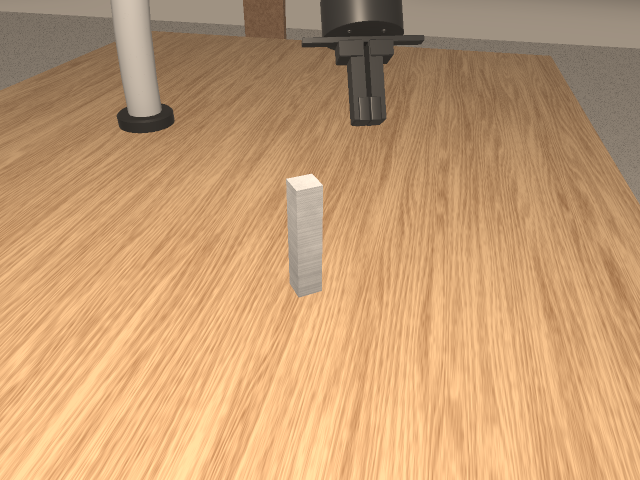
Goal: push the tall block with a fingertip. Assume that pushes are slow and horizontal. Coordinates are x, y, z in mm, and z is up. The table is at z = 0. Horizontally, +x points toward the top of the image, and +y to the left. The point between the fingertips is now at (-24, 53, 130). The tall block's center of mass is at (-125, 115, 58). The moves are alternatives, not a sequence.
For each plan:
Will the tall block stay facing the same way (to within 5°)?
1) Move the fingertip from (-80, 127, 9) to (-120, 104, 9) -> No.
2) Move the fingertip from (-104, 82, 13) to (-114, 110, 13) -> No.
